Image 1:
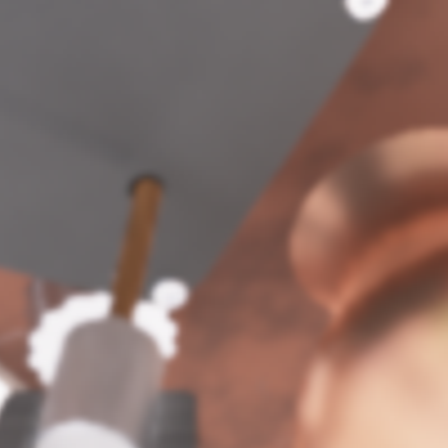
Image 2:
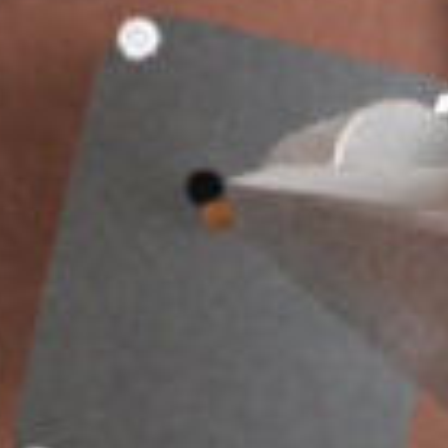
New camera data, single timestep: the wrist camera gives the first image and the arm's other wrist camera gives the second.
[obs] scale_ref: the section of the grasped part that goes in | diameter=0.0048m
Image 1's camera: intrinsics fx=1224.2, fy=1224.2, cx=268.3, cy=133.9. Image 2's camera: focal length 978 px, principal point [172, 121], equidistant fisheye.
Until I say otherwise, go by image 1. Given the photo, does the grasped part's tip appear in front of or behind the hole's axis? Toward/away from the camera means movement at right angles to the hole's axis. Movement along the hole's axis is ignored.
In front

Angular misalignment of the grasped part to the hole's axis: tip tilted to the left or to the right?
Right
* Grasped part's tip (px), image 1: [148, 189]
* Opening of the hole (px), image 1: [145, 189]
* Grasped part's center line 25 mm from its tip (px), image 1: [126, 290]
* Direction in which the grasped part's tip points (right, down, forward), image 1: [0.07, -0.62, 0.78]
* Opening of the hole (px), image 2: [205, 188]
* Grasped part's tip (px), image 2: [215, 216]
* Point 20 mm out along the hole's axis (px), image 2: [211, 190]
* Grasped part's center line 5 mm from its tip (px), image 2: [226, 214]
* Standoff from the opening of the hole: 5.7 mm
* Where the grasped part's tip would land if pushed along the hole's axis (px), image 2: [213, 215]
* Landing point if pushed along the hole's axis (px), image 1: [144, 170]

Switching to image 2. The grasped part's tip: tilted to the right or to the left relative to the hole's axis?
Left
